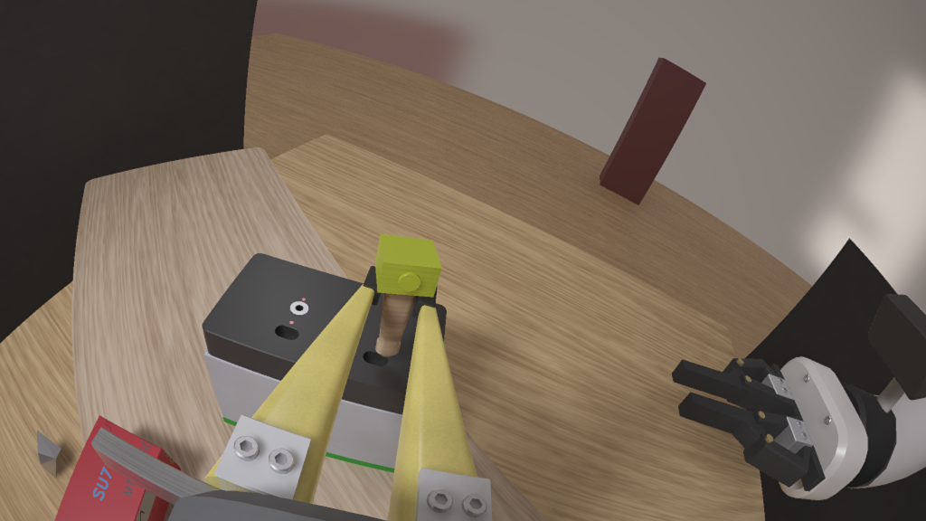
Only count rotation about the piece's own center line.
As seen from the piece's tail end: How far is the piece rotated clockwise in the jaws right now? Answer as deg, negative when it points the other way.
-14
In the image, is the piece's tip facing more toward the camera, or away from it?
Away
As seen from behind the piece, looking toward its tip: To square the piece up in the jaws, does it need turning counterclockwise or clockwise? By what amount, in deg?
14° clockwise
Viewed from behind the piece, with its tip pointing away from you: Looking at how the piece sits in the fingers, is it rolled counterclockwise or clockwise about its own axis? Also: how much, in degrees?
14° counterclockwise
